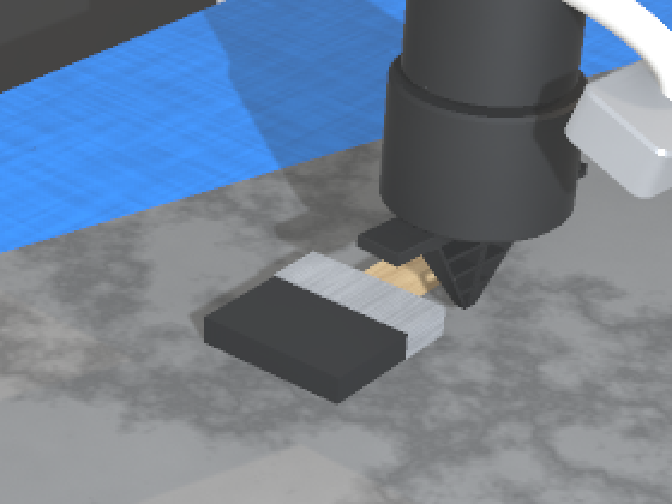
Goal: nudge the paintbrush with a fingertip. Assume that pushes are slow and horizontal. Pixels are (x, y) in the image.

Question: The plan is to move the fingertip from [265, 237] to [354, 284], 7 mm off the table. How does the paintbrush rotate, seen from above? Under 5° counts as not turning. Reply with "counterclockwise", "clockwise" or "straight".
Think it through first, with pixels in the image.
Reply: In the image, it goes mostly right.
The center of mass is at [370, 297].
The push's line passes through the center of mass.
Pushing right, through the center of mass, slides it with almost no turn.
Answer: straight
